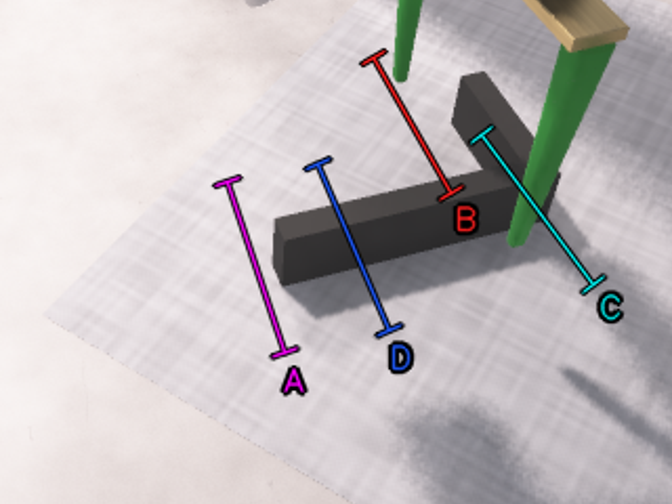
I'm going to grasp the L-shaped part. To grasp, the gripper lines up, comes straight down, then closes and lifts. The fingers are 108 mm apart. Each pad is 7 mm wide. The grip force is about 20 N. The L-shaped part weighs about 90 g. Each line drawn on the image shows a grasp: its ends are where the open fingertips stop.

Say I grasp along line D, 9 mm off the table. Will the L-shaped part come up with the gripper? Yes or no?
Yes
